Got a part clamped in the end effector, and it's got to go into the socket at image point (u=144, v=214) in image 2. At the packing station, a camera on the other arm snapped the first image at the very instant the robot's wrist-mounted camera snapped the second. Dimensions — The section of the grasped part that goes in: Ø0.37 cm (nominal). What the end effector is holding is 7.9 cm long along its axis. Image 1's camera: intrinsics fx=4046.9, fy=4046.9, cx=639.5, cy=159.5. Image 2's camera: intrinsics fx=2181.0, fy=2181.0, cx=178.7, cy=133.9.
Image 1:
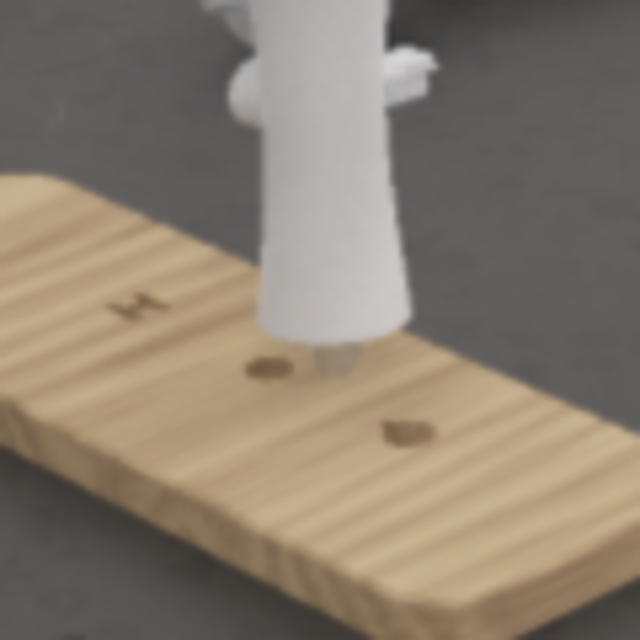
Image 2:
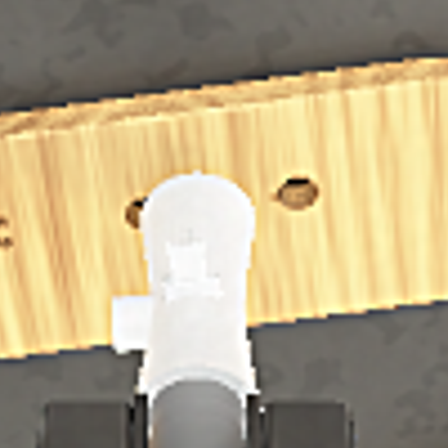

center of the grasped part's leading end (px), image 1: (337, 374)
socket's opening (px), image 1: (268, 368)
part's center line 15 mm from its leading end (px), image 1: (327, 178)
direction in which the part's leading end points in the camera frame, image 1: [0.02, 0.95, 0.32]
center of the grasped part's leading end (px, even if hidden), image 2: (197, 195)
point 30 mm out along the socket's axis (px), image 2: (161, 417)
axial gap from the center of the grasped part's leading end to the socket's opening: 1 mm
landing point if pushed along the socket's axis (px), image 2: (197, 191)
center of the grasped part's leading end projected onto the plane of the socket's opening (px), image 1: (337, 382)

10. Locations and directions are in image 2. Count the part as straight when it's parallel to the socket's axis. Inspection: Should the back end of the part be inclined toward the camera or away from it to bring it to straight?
The back end should be inclined 3° away from the camera.

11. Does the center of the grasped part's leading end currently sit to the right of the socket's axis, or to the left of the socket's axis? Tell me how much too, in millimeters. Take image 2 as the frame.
5 mm right

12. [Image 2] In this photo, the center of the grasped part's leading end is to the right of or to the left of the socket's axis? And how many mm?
5 mm right

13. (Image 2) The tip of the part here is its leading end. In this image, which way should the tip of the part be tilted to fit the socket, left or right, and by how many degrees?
Left, 4 degrees

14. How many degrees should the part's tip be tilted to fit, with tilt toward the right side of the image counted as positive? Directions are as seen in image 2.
-4°
